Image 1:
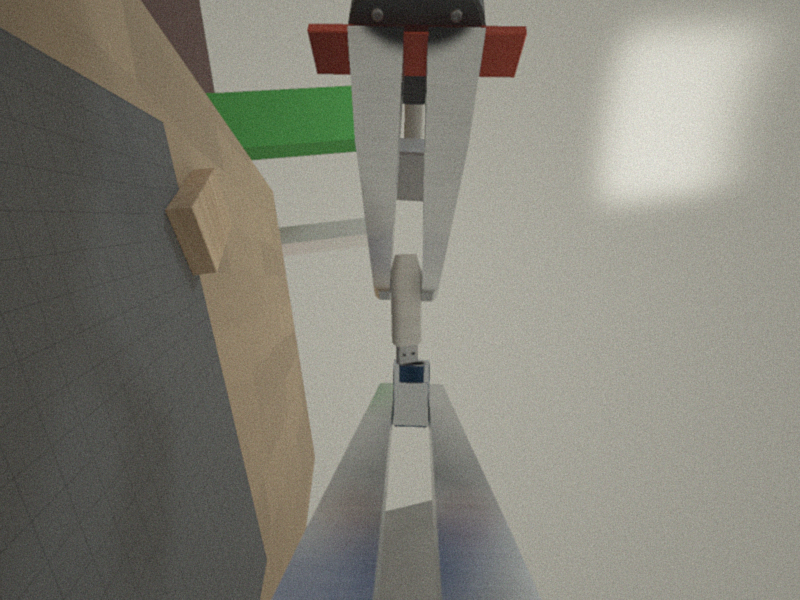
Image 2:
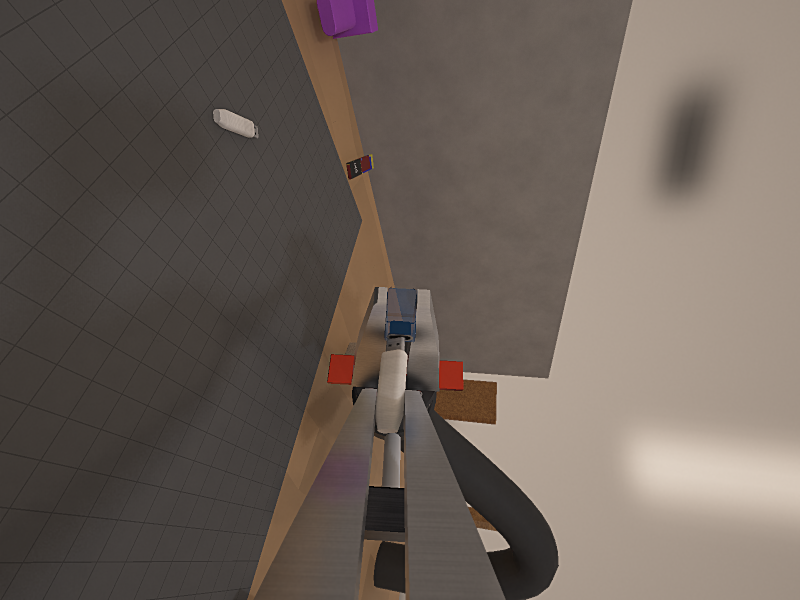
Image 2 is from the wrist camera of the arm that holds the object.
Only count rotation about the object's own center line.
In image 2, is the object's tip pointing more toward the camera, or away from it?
away
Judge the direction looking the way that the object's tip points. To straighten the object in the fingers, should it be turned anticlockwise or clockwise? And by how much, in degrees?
27° clockwise
